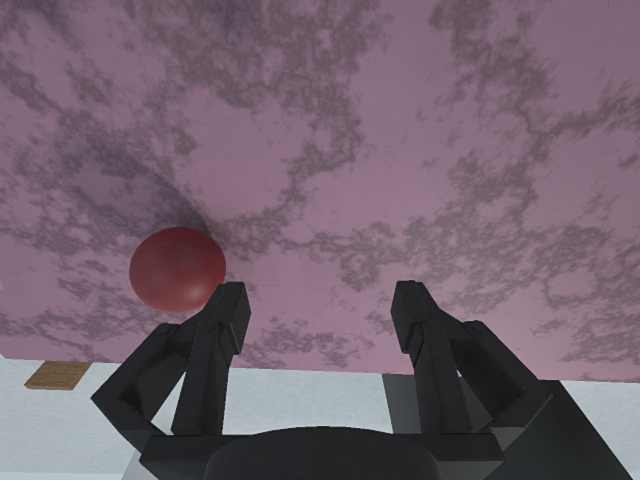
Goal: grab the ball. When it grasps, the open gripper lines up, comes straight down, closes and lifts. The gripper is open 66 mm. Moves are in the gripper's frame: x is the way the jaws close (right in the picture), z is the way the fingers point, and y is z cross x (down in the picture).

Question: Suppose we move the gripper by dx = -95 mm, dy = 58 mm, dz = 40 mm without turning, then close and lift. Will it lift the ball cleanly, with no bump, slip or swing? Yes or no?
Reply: No
